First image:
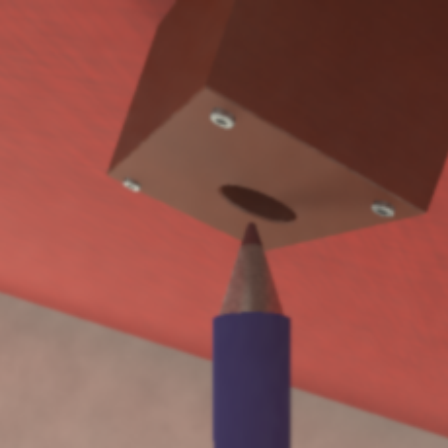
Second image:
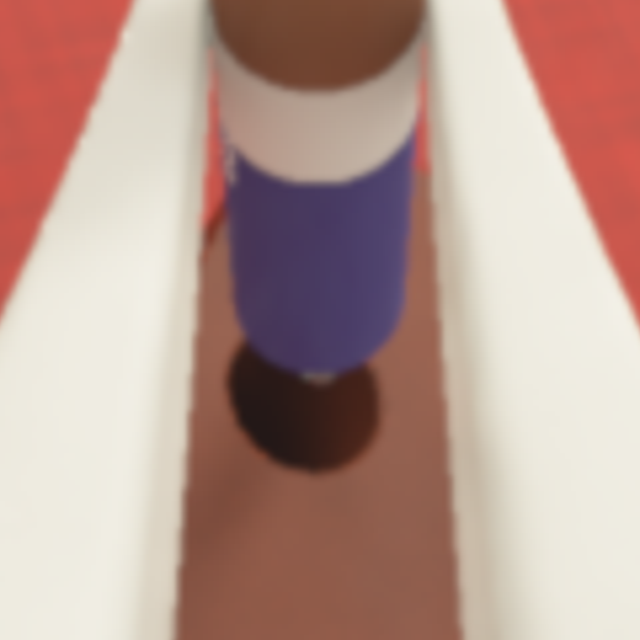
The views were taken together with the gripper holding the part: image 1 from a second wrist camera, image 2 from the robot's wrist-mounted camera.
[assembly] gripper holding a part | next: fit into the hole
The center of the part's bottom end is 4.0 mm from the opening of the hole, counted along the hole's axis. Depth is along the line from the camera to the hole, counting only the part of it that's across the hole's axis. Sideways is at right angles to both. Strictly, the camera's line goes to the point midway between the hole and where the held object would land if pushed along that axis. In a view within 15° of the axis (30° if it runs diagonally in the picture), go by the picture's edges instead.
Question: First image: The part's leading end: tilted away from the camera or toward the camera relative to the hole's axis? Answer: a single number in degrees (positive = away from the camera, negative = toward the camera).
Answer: 3

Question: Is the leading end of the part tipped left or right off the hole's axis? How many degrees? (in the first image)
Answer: left, 20 deg

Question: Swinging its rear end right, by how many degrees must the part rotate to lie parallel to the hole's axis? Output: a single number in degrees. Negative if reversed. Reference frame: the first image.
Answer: -20
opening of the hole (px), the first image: (258, 205)
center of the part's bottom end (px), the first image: (251, 223)
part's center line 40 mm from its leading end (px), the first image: (251, 412)
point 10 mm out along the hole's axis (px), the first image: (241, 250)
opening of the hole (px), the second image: (306, 392)
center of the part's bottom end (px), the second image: (319, 377)
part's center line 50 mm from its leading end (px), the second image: (318, 139)
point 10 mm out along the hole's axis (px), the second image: (338, 354)
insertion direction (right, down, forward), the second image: [-0.34, 0.59, 0.73]
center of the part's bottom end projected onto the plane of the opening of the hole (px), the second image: (306, 392)
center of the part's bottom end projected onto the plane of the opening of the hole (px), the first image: (258, 205)
